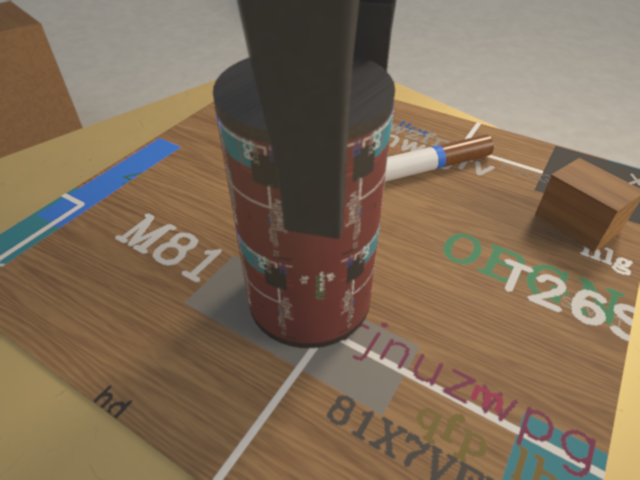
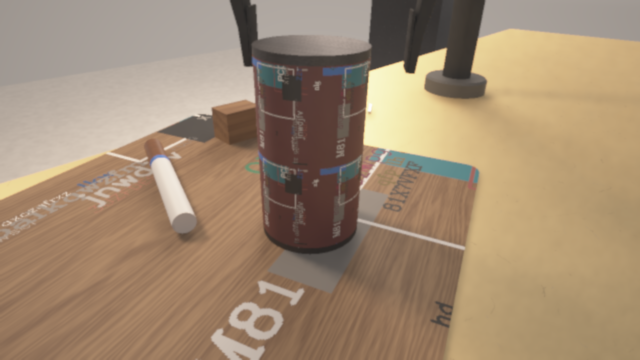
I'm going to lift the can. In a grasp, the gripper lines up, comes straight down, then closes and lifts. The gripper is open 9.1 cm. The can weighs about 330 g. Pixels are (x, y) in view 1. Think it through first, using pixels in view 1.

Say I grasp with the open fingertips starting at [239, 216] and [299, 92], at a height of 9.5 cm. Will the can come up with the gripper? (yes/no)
Way in: clear.
The fingers overlap it by 2.7 cm from their tips.
Width at the pads: 6.4 cm
Once gripped, the pads press on it about 10° from head-on.
Weight: about 330 g
Center of mass: [307, 211], 1.3 cm horizontally from the middle of where it's gripped
The pads can hold that.
Answer: yes
